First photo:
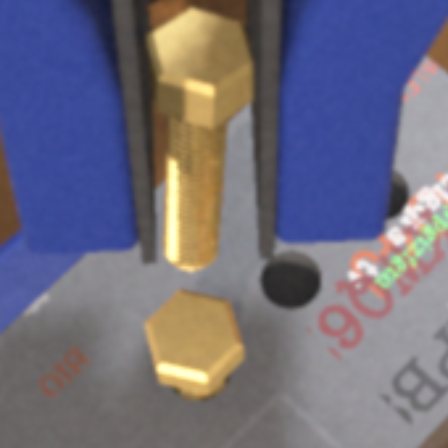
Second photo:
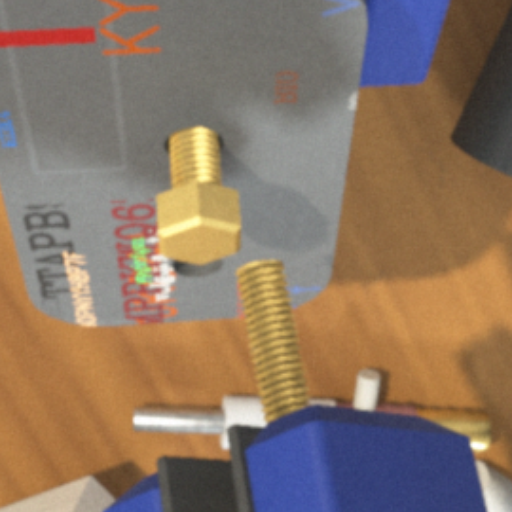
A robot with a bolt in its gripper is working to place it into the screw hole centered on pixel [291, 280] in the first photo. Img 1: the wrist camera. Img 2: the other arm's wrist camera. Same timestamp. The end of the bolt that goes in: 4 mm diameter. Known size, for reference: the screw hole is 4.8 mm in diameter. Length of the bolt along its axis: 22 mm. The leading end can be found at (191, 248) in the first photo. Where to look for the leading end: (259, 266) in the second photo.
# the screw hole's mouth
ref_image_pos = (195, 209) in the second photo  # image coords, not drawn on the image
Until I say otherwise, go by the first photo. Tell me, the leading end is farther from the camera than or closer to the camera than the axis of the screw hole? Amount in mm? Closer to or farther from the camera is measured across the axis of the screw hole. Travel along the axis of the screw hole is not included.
0.4 mm closer
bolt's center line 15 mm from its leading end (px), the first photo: (198, 120)
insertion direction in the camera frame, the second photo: [-0.09, -0.81, 0.59]
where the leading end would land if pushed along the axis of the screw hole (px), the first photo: (196, 290)
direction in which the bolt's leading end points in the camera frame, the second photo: [-0.19, -0.90, 0.38]
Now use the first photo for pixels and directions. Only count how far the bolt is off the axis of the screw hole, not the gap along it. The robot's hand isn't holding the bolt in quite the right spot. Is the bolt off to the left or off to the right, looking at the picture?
It's off to the left.
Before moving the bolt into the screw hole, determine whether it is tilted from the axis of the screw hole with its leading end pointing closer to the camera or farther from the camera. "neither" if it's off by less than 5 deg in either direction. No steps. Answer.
closer
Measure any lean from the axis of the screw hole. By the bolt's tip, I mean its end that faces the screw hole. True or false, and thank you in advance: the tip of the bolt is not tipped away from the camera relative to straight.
True
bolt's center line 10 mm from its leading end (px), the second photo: (283, 392)
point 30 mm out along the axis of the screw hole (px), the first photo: (294, 117)
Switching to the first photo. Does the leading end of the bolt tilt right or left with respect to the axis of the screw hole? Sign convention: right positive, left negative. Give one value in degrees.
-5
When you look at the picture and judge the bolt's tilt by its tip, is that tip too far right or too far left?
The tip is too far left.
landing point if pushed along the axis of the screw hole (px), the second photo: (250, 171)
